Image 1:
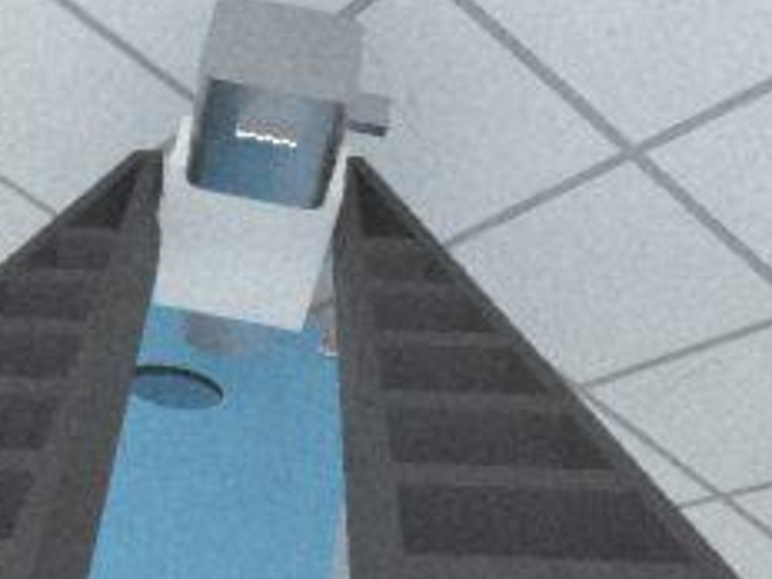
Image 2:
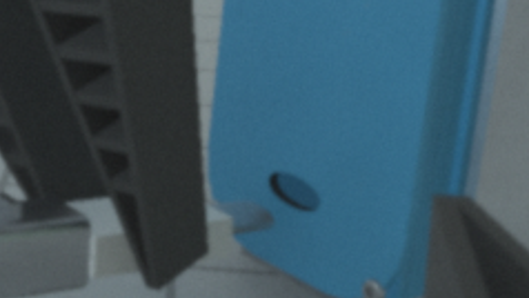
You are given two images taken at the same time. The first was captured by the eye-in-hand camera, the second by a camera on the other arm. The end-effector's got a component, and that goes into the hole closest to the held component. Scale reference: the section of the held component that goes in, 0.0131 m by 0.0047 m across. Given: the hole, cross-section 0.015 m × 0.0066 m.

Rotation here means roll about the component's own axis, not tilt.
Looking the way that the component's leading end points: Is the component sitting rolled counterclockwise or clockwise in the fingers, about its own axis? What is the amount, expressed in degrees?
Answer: clockwise, 6°
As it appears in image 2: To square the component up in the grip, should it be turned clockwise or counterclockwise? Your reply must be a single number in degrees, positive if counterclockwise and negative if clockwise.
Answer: 6
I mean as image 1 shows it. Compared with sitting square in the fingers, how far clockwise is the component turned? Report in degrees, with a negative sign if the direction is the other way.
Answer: 6
